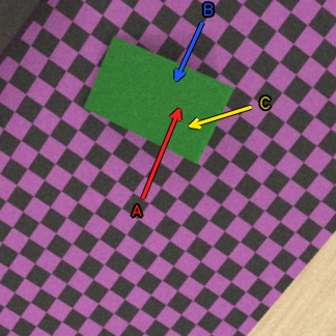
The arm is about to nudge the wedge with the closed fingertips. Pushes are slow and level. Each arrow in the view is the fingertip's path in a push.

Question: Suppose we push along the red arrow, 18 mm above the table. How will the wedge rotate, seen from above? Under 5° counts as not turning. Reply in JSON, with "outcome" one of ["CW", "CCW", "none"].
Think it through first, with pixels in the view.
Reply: The push goes from (143, 197) to (178, 110).
In the view, it goes mostly up.
The center of mass is at (168, 104).
The push's line passes right of the center of mass.
Pushing up, right of the center of mass, turns it counterclockwise.
Answer: {"outcome": "CCW"}
